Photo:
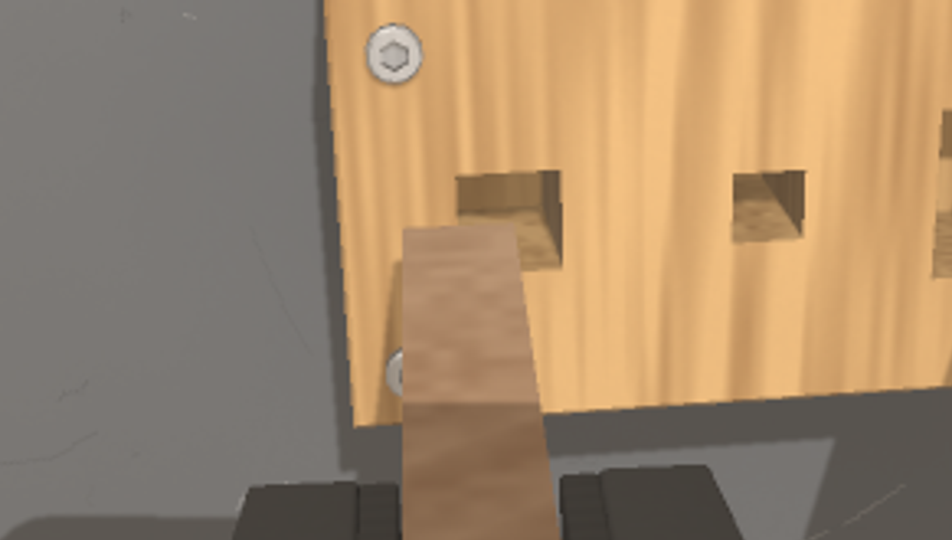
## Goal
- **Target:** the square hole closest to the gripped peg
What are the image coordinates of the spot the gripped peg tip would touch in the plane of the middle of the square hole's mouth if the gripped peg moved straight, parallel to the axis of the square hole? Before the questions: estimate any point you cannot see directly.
(450, 226)
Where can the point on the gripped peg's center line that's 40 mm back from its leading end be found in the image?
(476, 505)
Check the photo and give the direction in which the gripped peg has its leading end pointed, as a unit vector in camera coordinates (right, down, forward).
[-0.03, -0.44, 0.90]
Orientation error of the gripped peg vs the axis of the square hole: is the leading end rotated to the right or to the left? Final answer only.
Right
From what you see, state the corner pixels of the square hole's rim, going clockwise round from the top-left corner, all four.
(455, 175), (561, 169), (563, 269), (459, 275)
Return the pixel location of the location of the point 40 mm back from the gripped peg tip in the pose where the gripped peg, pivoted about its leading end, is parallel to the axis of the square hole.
(505, 502)
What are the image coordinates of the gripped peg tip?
(460, 276)
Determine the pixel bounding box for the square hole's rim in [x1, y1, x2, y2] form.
[455, 169, 563, 275]
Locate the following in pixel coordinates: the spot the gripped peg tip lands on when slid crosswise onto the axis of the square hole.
(523, 272)
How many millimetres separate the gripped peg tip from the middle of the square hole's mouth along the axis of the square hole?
12.2 mm
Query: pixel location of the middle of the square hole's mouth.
(509, 223)
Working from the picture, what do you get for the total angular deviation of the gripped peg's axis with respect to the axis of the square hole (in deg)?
2.6°
